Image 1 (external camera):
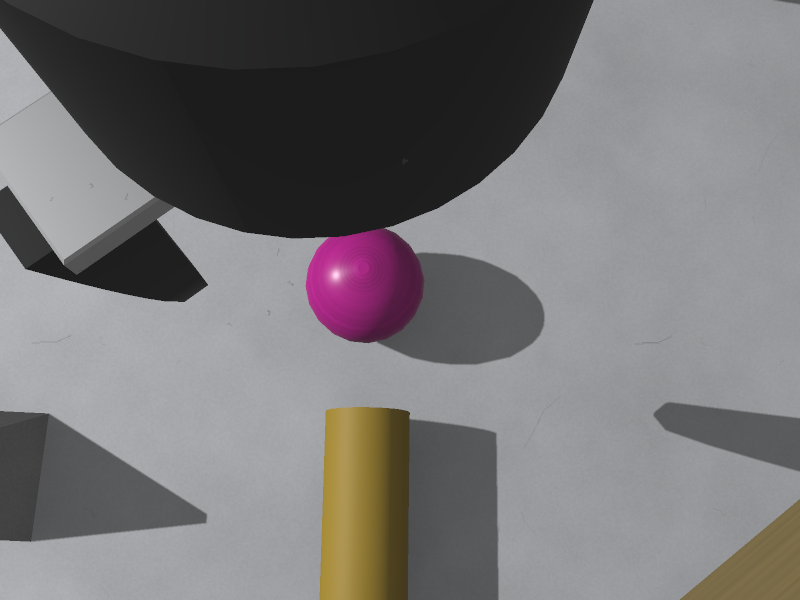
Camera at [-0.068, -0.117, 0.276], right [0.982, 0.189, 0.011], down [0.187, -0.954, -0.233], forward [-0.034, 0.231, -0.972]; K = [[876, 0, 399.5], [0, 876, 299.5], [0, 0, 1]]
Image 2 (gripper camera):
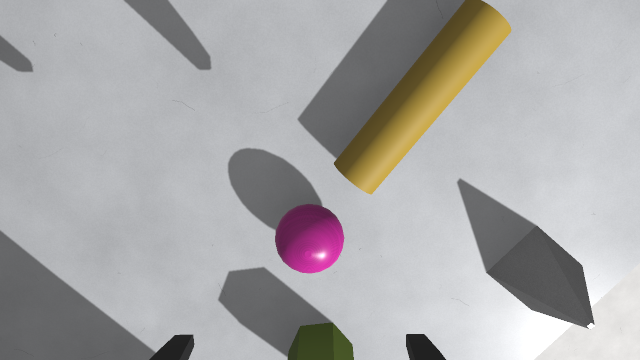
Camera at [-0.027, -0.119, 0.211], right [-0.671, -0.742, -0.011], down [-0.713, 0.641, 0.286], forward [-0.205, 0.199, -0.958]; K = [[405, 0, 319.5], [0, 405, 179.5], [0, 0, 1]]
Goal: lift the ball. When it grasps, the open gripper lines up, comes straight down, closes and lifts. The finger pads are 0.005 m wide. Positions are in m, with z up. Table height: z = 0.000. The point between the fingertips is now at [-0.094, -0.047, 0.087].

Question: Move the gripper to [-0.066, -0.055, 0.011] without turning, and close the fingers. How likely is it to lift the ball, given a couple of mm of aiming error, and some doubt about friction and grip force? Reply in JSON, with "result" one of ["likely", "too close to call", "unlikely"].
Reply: {"result": "unlikely"}

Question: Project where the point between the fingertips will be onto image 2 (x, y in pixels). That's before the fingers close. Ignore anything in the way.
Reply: [283, 200]
